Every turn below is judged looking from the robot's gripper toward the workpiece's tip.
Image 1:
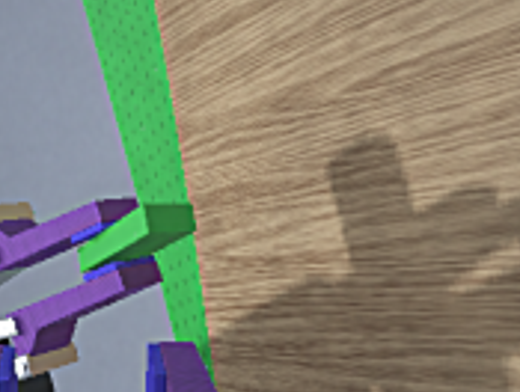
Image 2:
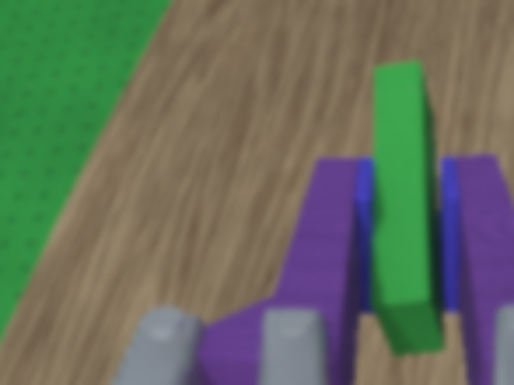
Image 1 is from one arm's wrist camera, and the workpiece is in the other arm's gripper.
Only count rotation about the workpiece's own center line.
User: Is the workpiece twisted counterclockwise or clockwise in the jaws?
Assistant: Counterclockwise
